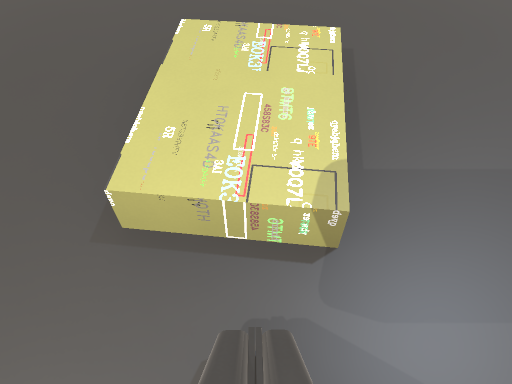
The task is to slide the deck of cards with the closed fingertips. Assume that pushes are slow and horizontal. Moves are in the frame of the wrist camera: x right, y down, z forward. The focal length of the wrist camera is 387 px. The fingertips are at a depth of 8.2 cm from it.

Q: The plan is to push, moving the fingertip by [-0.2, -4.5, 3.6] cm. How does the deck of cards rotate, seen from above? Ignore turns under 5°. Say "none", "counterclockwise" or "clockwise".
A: none
